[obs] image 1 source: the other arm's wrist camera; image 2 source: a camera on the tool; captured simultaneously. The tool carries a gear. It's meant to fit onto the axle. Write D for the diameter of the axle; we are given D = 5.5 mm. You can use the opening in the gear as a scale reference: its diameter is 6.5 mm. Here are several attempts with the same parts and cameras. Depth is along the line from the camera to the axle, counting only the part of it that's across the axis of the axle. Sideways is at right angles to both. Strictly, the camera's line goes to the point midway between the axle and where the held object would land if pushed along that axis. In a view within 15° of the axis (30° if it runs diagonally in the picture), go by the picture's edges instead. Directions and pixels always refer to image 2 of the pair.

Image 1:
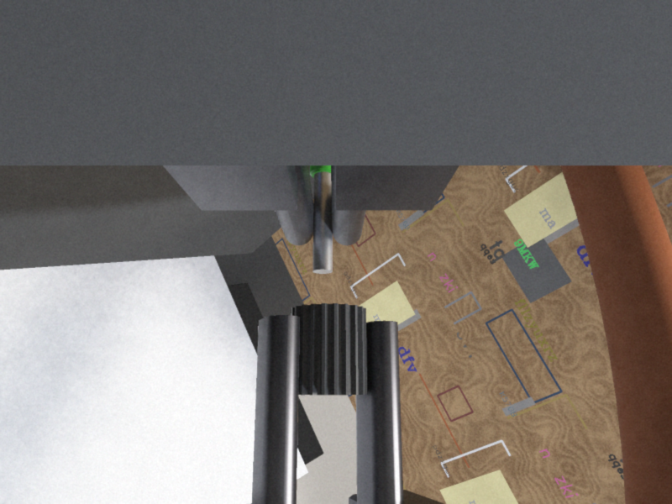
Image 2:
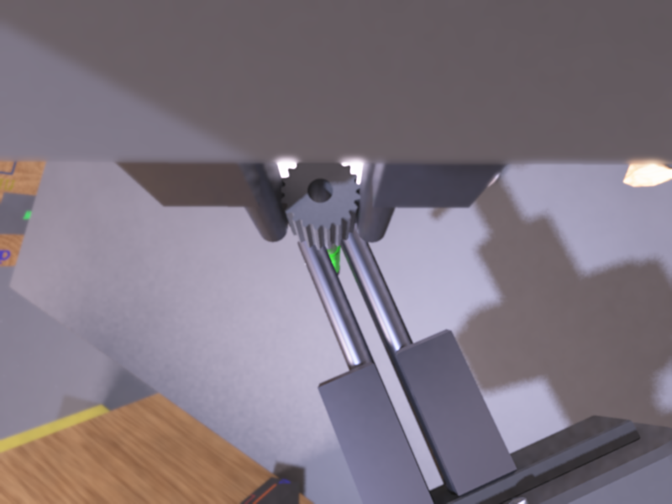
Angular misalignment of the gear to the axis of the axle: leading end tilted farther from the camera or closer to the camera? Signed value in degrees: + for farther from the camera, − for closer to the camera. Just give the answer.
0

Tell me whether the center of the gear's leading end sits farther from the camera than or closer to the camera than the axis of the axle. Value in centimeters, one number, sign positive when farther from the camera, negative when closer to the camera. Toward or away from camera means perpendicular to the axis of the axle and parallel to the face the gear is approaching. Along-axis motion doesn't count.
0.0

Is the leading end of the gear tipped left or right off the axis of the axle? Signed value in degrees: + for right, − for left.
0
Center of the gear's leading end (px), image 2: x=322, y=216
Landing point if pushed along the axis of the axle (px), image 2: x=323, y=225
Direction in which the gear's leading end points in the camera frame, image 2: [0.00, 0.22, 0.98]
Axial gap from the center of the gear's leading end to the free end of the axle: 1.0 cm

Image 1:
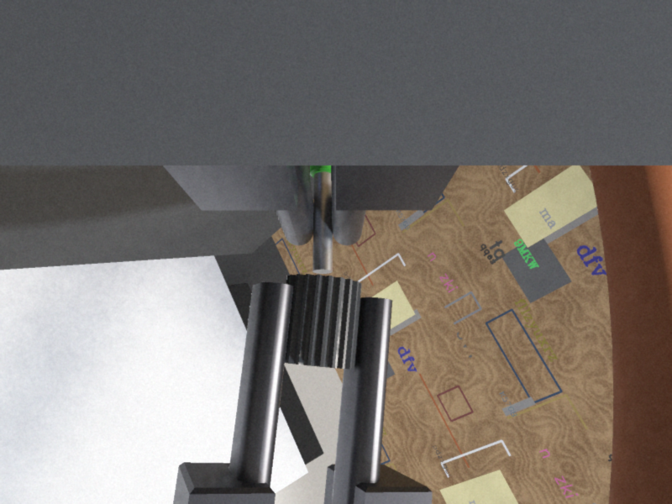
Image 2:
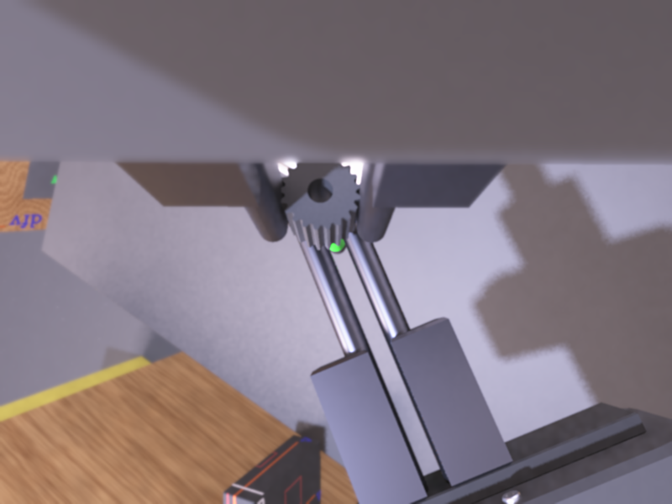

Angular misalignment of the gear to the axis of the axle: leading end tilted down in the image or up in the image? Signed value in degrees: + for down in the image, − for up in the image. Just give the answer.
+5

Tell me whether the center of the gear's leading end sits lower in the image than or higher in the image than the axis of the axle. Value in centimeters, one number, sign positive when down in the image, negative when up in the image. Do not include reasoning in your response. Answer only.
+0.2

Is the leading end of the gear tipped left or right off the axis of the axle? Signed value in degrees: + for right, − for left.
-4
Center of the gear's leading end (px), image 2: x=322, y=216
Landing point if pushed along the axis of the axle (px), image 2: x=323, y=218
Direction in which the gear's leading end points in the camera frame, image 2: [0.00, 0.22, 0.98]
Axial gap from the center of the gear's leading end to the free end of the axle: 0.3 cm

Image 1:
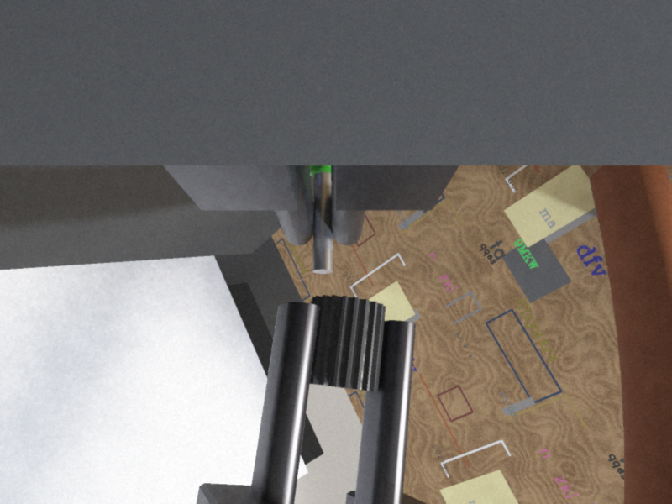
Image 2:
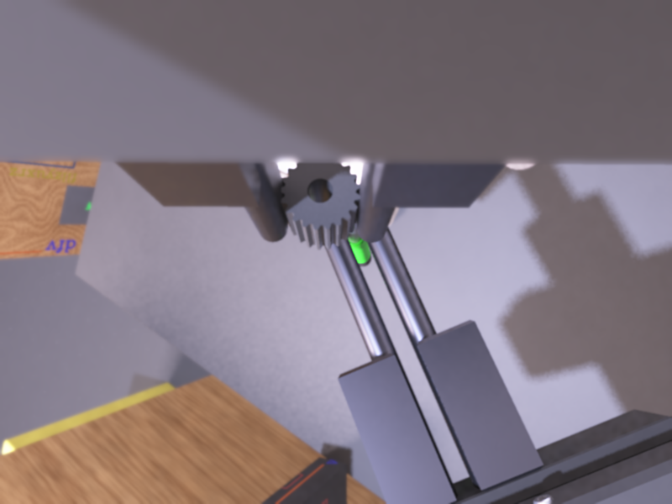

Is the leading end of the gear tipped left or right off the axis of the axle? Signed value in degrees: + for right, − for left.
-7
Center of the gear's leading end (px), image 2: x=322, y=216
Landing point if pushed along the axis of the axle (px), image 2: x=326, y=223
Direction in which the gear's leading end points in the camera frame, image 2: [0.00, 0.22, 0.98]
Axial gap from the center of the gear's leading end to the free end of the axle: 0.9 cm

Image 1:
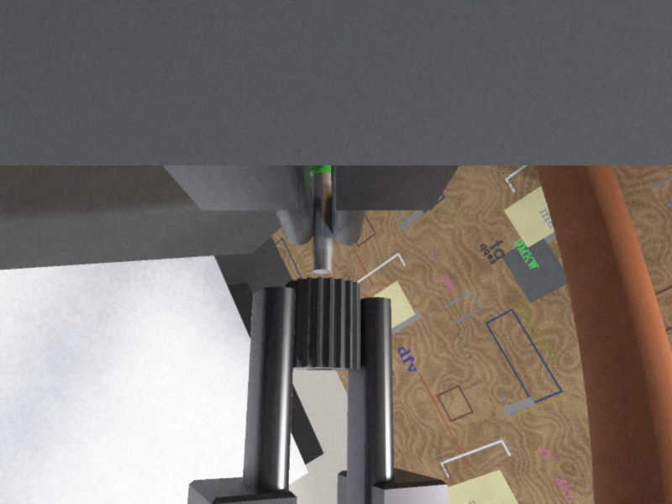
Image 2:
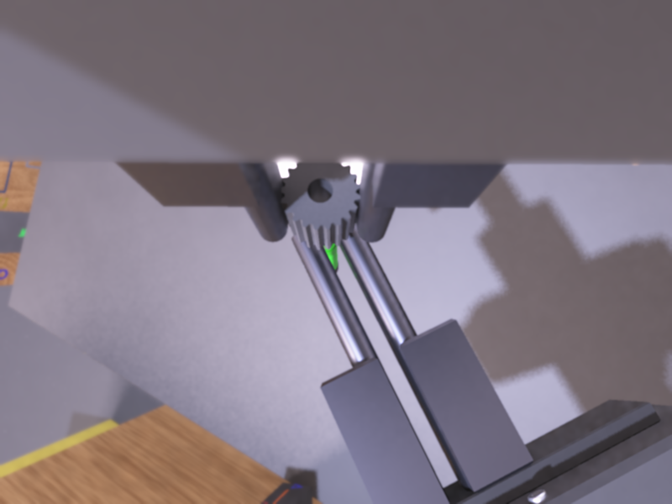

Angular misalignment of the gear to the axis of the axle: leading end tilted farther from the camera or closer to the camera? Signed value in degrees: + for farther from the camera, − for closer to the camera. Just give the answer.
0

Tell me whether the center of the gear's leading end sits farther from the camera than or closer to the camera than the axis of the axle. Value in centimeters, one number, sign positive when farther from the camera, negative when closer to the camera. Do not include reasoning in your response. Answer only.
0.0

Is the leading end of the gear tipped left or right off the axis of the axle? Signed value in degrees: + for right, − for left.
-1
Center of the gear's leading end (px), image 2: x=322, y=216
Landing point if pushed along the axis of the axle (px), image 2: x=322, y=219
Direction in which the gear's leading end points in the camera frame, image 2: [0.00, 0.22, 0.98]
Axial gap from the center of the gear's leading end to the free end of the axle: 0.4 cm
